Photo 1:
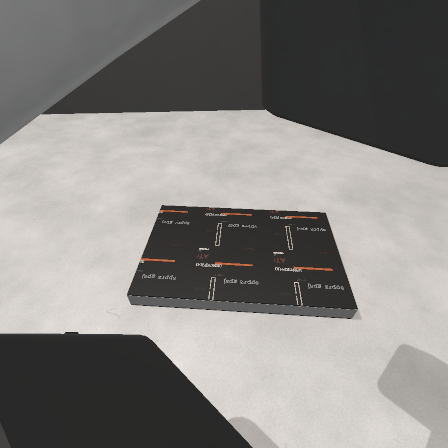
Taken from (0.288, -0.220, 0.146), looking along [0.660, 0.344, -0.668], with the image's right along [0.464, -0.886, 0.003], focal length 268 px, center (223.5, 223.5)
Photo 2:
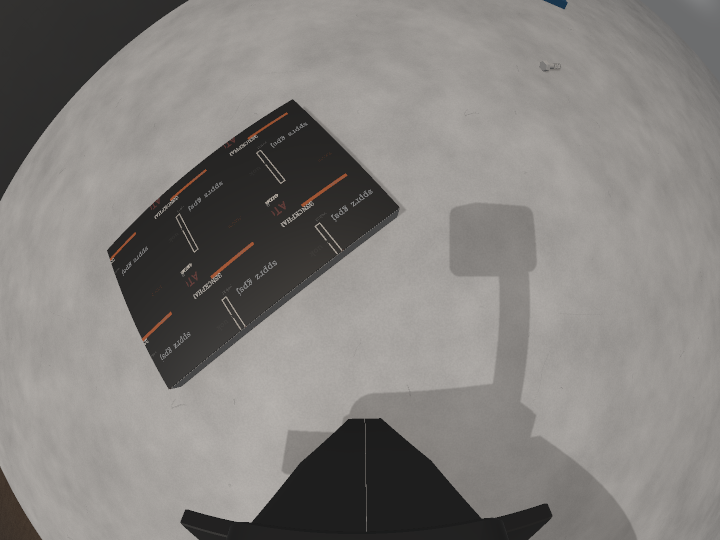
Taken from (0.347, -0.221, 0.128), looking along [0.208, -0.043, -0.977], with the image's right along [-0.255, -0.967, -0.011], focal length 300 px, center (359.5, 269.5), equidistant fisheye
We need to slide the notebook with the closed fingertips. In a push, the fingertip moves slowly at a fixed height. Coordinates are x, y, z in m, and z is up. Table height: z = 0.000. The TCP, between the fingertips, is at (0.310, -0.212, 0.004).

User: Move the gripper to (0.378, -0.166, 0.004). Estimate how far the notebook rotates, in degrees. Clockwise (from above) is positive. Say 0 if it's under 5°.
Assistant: 14

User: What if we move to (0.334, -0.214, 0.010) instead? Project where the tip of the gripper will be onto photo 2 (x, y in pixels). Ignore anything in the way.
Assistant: (354, 369)
